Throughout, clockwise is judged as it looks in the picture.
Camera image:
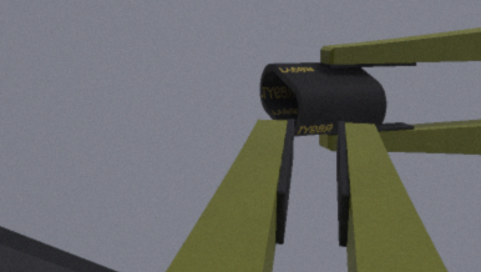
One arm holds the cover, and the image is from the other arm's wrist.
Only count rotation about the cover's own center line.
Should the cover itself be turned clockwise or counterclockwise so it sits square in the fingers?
counterclockwise
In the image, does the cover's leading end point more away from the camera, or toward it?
toward
